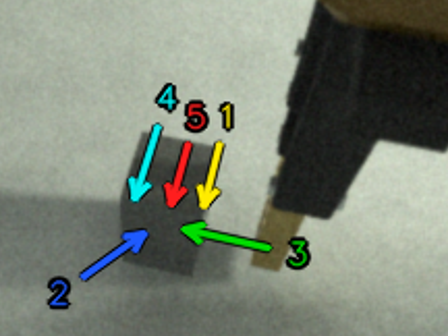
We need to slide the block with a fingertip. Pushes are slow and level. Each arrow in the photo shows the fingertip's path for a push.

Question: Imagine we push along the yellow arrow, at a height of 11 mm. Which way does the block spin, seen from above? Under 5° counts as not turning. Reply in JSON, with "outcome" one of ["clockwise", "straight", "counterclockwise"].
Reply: {"outcome": "clockwise"}
